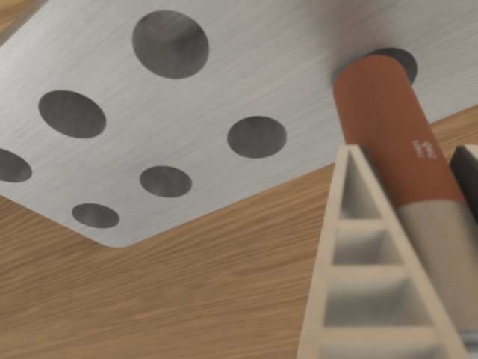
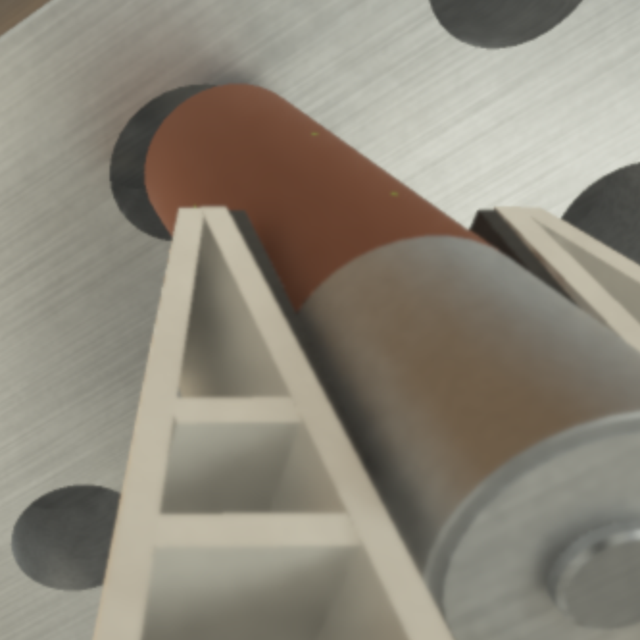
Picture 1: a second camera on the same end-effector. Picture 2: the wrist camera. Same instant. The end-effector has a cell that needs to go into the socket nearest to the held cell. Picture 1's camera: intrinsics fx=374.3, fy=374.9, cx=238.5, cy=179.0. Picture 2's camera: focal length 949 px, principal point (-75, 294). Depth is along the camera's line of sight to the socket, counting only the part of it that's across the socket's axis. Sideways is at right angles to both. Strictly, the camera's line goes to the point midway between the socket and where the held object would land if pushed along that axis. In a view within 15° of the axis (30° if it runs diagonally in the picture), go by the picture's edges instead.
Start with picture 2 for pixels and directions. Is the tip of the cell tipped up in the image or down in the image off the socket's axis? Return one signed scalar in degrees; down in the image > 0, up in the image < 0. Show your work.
Tip at (225, 164)
50 mm back along its center line: (455, 406)
If it were straight, that would be at (463, 407)
The difference has a component of 1.8 px up in the image
At about 13.62 px/mm, that's 1.8 / 13.62 = 0.1 mm
Its tail end leans asin(0.1 / 50) = 0° that way
Final answer: 0
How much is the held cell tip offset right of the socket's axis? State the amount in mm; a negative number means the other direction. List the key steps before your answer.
Tip at (225, 164), socket at (191, 166)
Gap along the axis ≈ 1.4 mm
Pushed straight in, it lands at (221, 160)
Its miss has a component of 29.3 px right
Scale that way ≈ 8.73 px/mm
Offset = 29.3 / 8.73 = 3.4 mm
Final answer: 3.4
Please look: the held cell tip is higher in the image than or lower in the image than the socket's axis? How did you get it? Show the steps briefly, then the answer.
Tip at (225, 164), socket at (191, 166)
Gap along the axis ≈ 1.4 mm
Pushed straight in, it lands at (221, 160)
Its miss has a component of 5.8 px up in the image
Scale that way ≈ 8.53 px/mm
Offset = 5.8 / 8.53 = 0.7 mm
Final answer: Higher
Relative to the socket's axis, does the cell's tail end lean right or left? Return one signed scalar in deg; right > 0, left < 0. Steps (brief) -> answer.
Tip at (225, 164)
50 mm back along its center line: (455, 406)
If it were straight, that would be at (463, 407)
The difference has a component of 7.8 px left
At about 15.2 px/mm, that's 7.8 / 15.2 = 0.5 mm
Its tail end leans asin(0.5 / 50) = 1° that way, so its tip points right
Final answer: -1
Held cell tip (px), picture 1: (367, 84)
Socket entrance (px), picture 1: (379, 79)
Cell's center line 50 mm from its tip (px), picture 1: (429, 259)
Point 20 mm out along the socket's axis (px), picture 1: (400, 133)
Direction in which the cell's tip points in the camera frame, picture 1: [-0.01, -0.79, 0.62]
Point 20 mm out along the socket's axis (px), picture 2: (249, 233)
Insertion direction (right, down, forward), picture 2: [-0.02, -0.44, 0.90]
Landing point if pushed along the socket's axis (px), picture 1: (366, 81)
